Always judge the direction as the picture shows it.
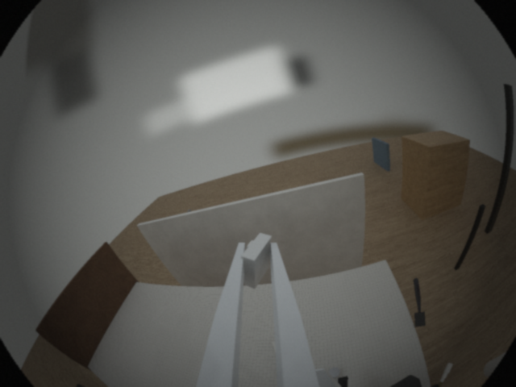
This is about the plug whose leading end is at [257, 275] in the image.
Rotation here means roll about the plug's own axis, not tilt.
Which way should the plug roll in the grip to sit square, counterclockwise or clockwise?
Counterclockwise
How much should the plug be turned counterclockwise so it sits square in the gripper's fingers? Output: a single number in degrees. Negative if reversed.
26
